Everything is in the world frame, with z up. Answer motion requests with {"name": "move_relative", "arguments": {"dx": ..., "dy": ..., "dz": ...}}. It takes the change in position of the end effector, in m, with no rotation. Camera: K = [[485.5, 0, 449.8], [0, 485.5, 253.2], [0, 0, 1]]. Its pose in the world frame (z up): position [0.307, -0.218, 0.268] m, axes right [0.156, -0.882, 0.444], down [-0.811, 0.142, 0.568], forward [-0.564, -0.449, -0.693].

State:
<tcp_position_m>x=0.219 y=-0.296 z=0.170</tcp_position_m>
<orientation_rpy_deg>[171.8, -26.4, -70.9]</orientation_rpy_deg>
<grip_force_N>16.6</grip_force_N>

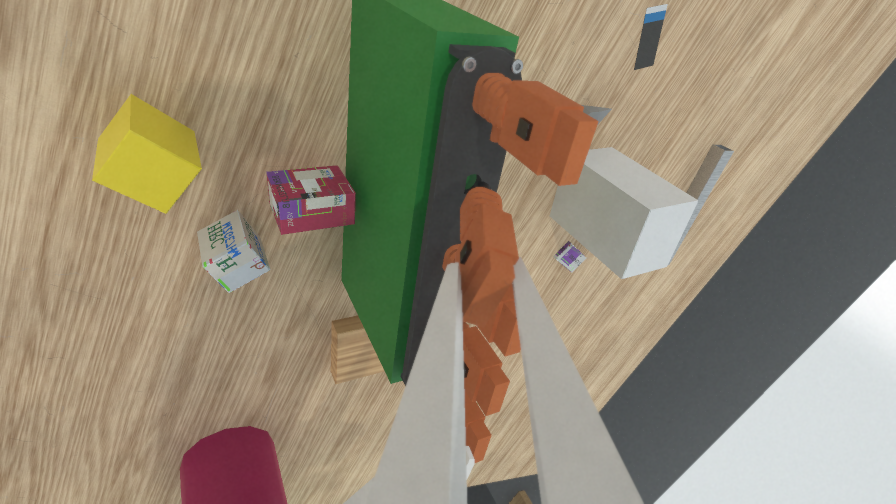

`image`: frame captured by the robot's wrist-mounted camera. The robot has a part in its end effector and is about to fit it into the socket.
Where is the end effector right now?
x=0.219 y=-0.296 z=0.170
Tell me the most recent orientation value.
[171.8, -26.4, -70.9]
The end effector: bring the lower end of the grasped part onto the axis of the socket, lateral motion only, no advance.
{"name": "move_relative", "arguments": {"dx": -0.004, "dy": -0.004, "dz": 0.000}}
